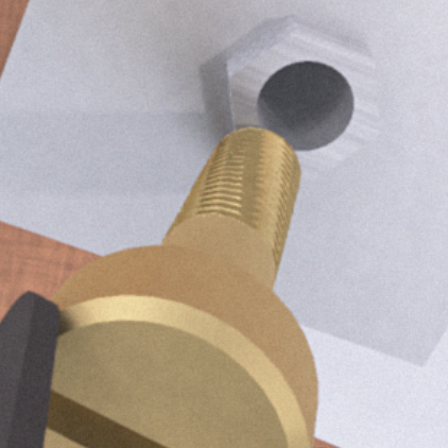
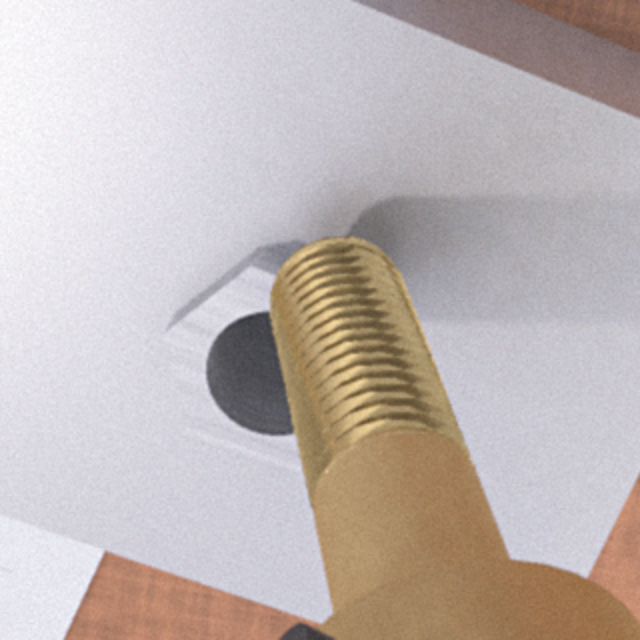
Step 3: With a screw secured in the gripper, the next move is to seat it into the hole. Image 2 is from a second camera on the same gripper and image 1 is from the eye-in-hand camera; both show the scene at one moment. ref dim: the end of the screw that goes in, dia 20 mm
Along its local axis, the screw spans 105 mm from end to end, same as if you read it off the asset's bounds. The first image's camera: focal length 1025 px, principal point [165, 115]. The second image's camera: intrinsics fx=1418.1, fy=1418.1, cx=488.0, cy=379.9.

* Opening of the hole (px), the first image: [305, 106]
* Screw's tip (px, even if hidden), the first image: [254, 170]
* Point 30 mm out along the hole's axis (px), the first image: [327, 170]
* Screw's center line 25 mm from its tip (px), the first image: [238, 211]
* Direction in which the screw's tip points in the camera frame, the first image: [0.21, -0.26, 0.94]
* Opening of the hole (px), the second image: [273, 374]
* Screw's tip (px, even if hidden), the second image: [336, 295]
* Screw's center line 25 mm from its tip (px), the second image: [362, 381]
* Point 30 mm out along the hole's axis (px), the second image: [243, 463]
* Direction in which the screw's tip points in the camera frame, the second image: [-0.22, -0.50, 0.84]
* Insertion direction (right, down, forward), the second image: [-0.01, -0.39, 0.92]
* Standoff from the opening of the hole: 2 mm
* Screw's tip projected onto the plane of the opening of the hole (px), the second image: [338, 289]
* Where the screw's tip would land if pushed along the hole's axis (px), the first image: [253, 165]

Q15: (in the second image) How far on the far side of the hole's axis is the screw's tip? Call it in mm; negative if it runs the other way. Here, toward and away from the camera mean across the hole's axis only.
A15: -16

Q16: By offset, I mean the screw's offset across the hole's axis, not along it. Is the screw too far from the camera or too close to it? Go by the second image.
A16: Too close to the camera, by 16 mm.

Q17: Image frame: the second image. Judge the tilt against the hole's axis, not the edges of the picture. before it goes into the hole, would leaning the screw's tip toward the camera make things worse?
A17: yes

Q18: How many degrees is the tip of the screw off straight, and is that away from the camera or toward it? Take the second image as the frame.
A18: 3°, toward the camera

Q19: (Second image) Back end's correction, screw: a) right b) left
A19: b
